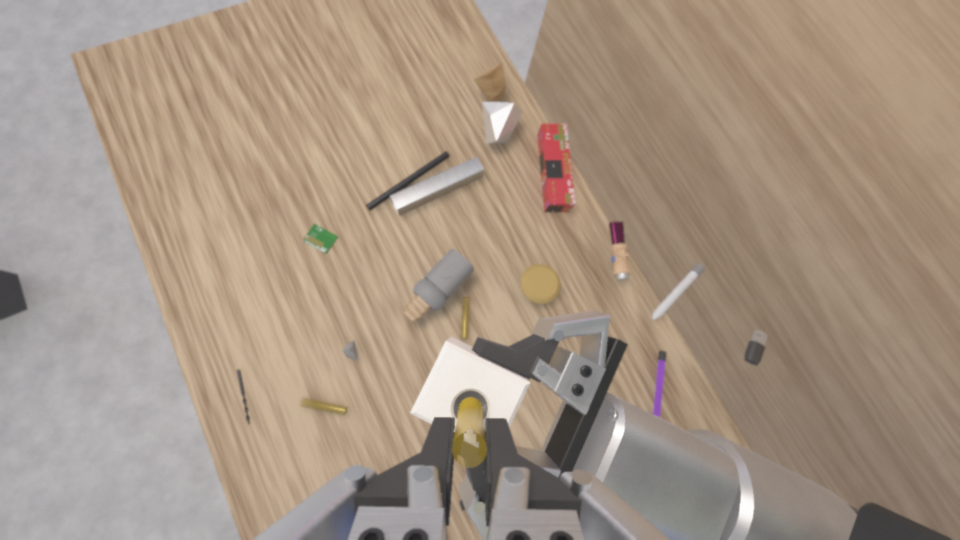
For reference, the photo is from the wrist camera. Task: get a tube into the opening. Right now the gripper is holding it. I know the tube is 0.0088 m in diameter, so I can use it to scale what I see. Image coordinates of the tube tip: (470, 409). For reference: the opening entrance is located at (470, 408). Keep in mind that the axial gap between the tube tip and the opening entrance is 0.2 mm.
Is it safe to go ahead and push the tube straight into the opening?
Yes. It's lined up and straight, so slide it straight in.
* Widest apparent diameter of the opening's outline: 36 px
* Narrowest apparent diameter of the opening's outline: 34 px
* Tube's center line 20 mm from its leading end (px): (470, 423)
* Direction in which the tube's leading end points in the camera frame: [-0.02, 0.12, 0.99]
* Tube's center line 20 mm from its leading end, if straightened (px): (470, 423)
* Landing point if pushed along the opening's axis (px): (470, 408)
